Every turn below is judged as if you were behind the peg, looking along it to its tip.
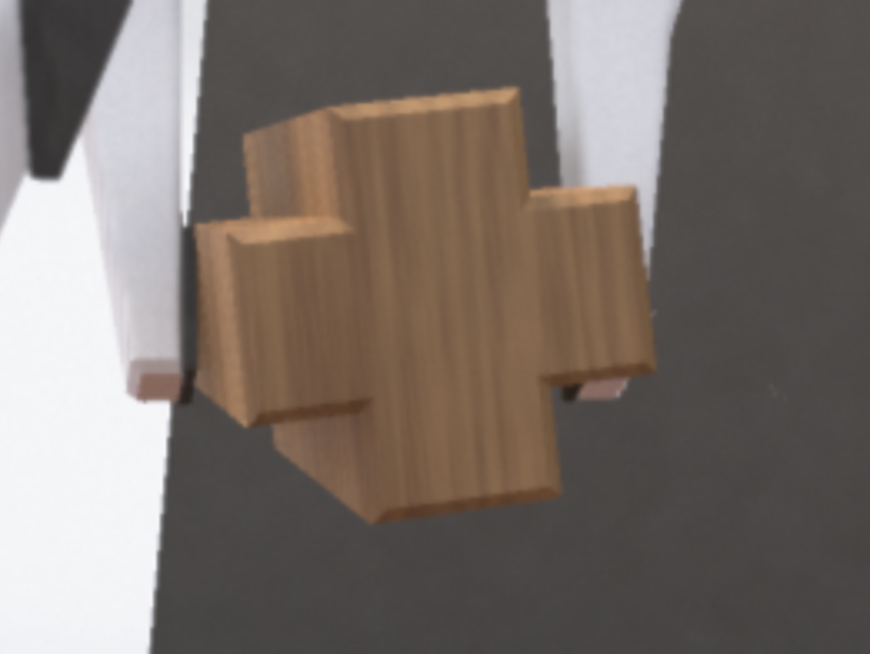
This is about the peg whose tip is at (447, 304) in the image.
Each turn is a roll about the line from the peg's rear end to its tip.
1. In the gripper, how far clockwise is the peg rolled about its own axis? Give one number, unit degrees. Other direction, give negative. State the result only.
7

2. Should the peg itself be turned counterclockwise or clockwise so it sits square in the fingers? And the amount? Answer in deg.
7 degrees counterclockwise
